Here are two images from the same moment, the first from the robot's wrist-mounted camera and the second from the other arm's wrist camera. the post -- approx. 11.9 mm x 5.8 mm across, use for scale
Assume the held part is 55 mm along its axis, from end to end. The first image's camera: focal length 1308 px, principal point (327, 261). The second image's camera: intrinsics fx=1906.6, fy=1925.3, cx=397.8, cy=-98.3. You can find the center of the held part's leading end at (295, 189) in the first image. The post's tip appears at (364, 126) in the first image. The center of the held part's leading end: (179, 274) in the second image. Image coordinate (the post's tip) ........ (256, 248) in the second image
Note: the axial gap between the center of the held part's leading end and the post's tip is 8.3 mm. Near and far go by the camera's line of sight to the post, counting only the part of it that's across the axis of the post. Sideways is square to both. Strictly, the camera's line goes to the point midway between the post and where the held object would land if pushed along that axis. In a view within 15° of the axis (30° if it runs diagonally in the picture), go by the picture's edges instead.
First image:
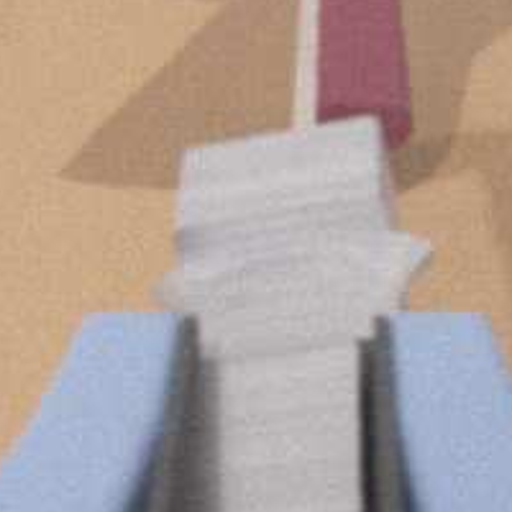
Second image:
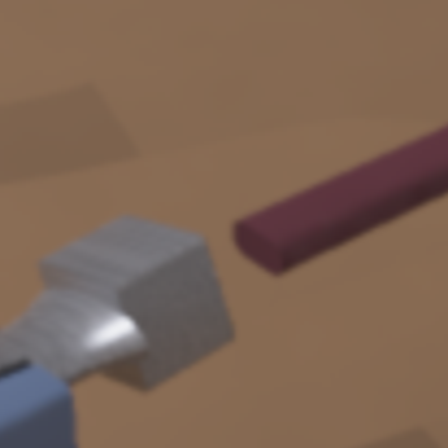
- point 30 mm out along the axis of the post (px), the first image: (370, 265)
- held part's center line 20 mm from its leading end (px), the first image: (290, 301)
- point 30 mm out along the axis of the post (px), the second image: (79, 331)
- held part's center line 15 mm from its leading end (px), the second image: (93, 324)
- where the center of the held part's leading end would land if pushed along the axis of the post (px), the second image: (225, 253)
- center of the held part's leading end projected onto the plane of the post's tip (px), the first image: (297, 154)

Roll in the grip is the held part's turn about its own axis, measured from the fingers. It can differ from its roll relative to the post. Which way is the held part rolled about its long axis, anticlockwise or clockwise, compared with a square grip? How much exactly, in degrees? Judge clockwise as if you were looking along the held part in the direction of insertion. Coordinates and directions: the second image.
anticlockwise, 12°

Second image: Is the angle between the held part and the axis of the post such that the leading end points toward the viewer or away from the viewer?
toward

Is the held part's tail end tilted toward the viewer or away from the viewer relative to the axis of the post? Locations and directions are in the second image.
away

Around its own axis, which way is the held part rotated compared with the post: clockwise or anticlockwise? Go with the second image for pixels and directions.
anticlockwise

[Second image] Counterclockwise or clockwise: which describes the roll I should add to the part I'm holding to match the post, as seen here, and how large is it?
Clockwise, 16°.

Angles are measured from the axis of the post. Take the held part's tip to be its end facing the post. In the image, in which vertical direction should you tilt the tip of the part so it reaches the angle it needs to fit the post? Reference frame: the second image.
Down

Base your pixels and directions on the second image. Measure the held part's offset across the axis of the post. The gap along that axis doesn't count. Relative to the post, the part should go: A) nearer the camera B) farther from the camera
A

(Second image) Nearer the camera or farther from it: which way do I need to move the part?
Nearer the camera.

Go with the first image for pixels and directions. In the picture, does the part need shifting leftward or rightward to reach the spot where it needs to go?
It needs shifting rightward.

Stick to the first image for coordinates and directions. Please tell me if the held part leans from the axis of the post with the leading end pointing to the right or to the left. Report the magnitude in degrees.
0°
